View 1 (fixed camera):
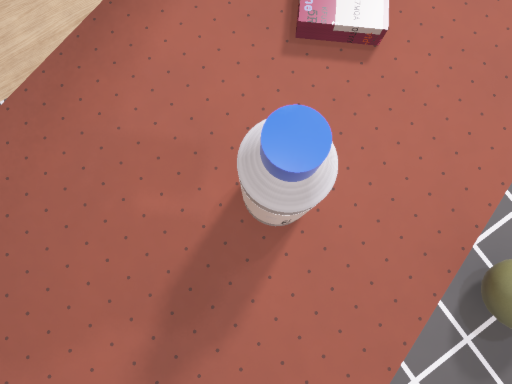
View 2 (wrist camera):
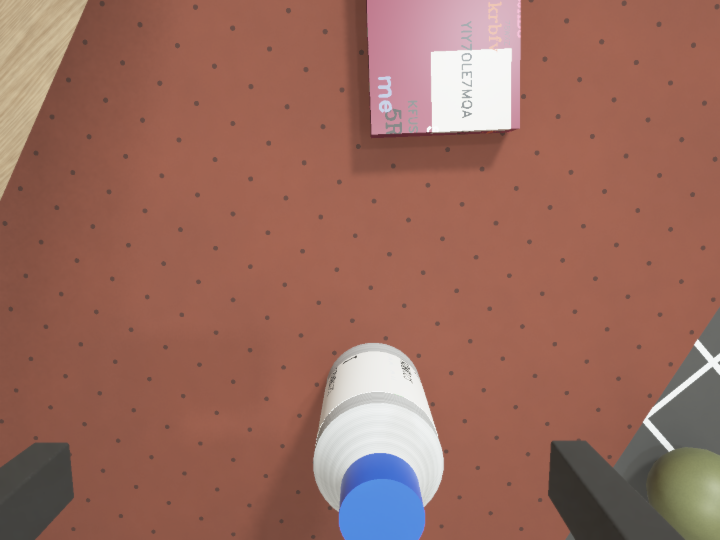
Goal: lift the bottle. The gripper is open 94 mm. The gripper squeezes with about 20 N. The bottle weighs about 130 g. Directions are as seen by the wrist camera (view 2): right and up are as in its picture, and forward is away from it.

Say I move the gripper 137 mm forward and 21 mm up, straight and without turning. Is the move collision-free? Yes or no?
Yes

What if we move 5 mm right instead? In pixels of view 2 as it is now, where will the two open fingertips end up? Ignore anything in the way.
(97, 471) and (575, 469)

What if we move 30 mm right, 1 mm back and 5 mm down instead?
(224, 496) and (704, 494)

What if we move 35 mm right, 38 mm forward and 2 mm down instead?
(279, 424) and (629, 422)

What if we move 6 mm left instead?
(41, 471) and (518, 469)

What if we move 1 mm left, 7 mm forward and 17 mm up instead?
(85, 378) and (534, 376)
